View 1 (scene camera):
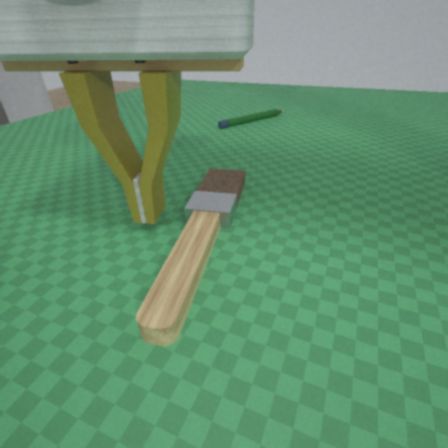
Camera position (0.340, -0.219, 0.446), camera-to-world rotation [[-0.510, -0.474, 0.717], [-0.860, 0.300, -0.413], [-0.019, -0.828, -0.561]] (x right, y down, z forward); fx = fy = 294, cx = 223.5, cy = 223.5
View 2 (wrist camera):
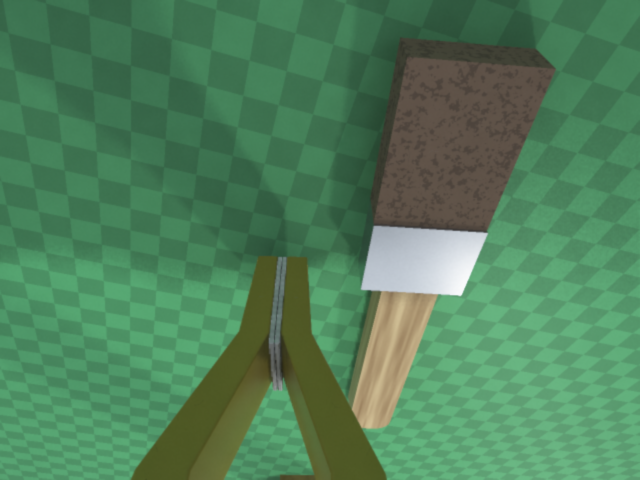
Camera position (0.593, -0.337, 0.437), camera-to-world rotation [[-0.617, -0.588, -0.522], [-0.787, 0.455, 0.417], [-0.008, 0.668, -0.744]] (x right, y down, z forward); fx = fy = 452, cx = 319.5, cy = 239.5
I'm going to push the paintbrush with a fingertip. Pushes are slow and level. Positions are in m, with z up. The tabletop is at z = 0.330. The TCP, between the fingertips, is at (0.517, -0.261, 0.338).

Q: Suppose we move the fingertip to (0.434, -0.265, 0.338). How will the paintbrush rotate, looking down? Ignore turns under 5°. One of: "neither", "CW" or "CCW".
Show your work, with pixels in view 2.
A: The push goes from (283, 282) to (422, 386).
In view 2, it goes mostly right.
The center of mass is at (407, 280). Projected to the push's height, it's at (408, 284).
The push's line passes below the center of mass.
Pushing right, below the center of mass, turns it counterclockwise.
Answer: CCW

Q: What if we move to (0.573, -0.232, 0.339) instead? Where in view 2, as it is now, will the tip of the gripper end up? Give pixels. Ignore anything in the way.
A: (75, 220)

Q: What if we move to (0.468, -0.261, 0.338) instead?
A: (368, 351)
